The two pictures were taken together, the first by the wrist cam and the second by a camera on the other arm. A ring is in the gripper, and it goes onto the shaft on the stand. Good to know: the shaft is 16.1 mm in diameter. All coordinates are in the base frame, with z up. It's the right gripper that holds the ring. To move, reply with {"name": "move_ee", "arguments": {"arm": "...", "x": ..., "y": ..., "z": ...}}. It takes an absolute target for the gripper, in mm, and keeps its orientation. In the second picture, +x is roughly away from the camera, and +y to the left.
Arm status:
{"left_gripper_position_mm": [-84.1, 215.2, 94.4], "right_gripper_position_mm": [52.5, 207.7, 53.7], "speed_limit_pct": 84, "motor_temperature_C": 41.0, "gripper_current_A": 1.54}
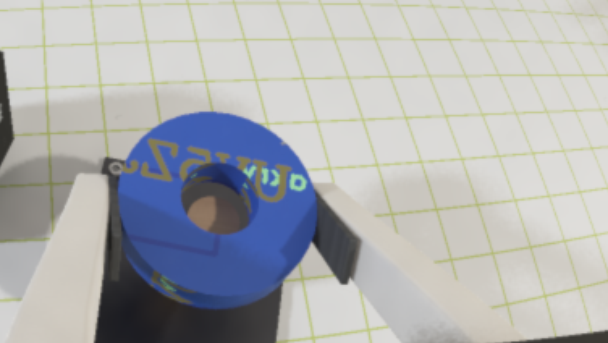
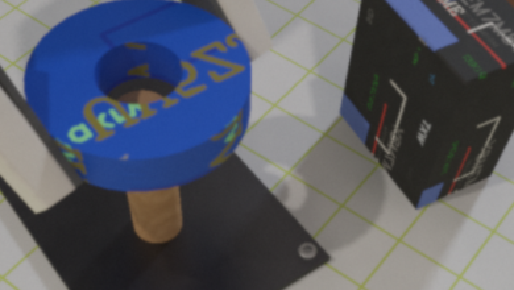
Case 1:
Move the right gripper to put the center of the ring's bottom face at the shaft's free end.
{"name": "move_ee", "arguments": {"arm": "right", "x": 52.6, "y": 208.8, "z": 52.2}}
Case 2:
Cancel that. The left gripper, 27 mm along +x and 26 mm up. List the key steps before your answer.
Now at [-84.1, 215.2, 94.4]
Move by [27.0, 0.0, 26.0]
x: -84.1 + 27.0 = -57.1
y: 215.2 + 0.0 = 215.2
z: 94.4 + 26.0 = 120.4
Answer: {"name": "move_ee", "arguments": {"arm": "left", "x": -57.1, "y": 215.2, "z": 120.4}}
